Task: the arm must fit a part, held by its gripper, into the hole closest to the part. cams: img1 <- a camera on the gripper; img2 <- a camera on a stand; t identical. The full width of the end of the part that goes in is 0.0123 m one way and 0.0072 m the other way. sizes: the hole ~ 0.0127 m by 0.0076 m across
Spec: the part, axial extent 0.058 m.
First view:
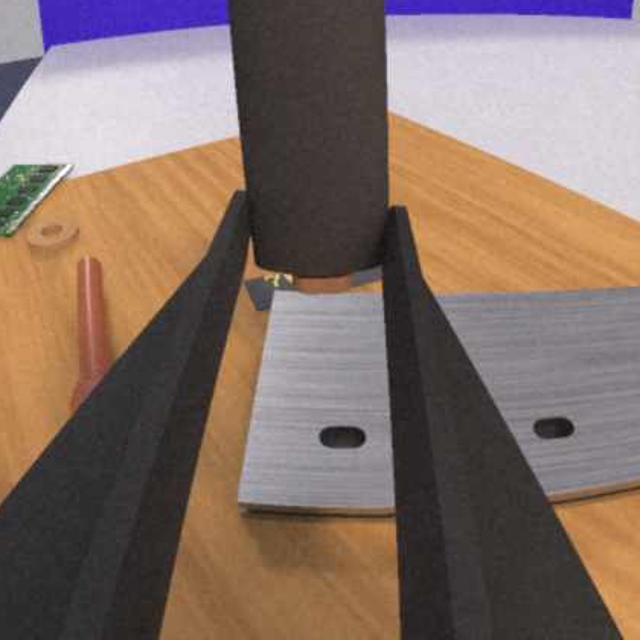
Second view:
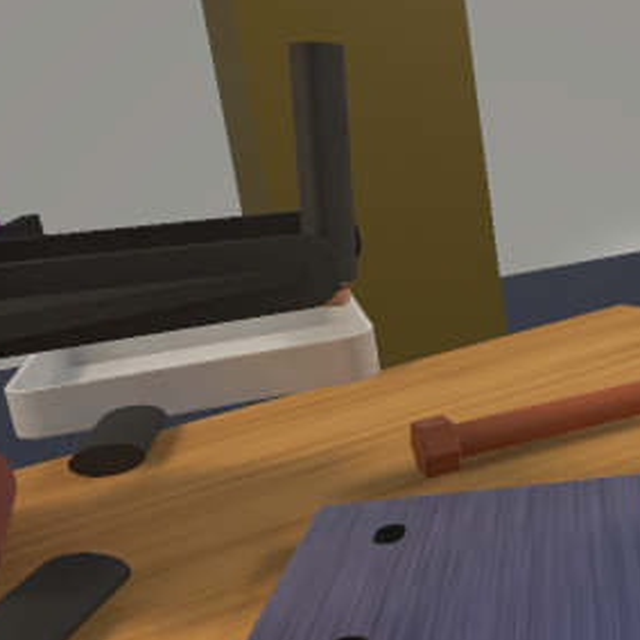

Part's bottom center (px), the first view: (322, 285)
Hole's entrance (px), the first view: (342, 437)
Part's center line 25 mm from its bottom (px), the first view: (315, 166)
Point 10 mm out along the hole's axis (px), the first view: (343, 415)
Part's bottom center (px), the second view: (333, 303)
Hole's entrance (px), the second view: (389, 534)
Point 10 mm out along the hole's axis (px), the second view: (383, 496)
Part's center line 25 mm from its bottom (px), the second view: (326, 196)
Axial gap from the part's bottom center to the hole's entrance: 58.1 mm
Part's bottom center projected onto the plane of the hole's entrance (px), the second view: (372, 528)
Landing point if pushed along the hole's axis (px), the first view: (323, 451)
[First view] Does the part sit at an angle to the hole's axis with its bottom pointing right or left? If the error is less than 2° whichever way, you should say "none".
Right
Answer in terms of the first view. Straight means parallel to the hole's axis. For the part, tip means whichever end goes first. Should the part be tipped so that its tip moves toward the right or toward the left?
Its tip should move toward the left.
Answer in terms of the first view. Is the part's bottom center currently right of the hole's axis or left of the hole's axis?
Left
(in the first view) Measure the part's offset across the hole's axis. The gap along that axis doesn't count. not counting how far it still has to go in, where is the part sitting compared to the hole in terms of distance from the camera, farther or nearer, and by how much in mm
nearer, 5.1 mm
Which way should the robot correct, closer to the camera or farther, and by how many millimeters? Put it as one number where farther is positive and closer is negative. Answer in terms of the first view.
+5.1 mm
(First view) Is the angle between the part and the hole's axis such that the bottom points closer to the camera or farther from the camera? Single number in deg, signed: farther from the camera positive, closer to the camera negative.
-5.3
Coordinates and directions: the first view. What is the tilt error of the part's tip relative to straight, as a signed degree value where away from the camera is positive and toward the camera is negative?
-5.3°
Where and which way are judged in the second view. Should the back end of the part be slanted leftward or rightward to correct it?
It should be slanted leftward.
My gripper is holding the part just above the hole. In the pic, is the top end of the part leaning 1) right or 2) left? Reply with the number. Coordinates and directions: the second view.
1
